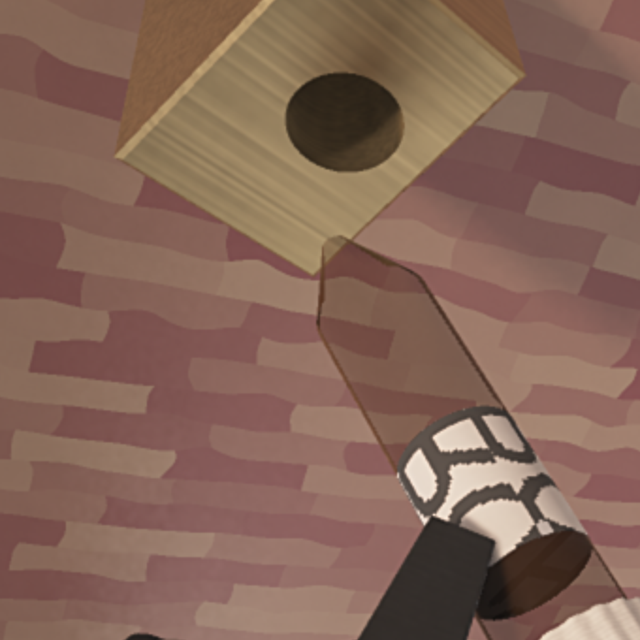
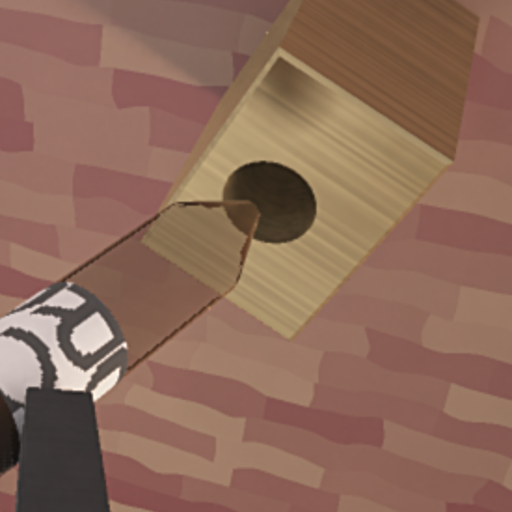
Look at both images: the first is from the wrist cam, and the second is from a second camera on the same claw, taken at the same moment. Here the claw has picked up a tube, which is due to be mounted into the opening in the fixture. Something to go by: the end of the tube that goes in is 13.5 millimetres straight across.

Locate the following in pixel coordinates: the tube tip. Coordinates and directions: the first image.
(335, 246)
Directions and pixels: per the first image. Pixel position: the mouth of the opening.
(345, 124)
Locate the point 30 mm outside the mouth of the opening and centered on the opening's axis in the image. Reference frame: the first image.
(355, 259)
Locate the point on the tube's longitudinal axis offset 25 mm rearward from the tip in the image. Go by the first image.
(418, 385)
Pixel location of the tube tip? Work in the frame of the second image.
(248, 211)
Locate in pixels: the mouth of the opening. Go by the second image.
(268, 203)
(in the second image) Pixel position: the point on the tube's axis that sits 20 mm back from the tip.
(161, 276)
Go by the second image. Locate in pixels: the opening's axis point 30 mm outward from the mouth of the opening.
(218, 321)
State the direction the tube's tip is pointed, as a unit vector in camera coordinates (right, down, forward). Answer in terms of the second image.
[0.63, -0.37, 0.68]
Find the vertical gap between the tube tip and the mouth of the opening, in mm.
15.9
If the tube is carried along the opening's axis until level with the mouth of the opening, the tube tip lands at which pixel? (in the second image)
(273, 155)
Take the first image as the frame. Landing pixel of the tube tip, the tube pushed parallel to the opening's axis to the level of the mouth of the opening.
(332, 177)
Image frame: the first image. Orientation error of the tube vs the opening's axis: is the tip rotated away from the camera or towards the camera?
Towards
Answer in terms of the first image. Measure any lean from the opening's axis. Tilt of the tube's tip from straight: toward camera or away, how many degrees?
Toward, 7°
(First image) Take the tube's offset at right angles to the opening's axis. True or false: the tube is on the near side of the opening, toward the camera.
False
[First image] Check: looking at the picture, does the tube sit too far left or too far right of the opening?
Too far left
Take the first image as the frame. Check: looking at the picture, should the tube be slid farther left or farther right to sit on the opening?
Farther right
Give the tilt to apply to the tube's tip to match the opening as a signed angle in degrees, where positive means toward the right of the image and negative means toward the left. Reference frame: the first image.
+19°
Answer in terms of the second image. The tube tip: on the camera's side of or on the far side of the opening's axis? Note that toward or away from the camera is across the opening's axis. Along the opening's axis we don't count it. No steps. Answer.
Camera's side
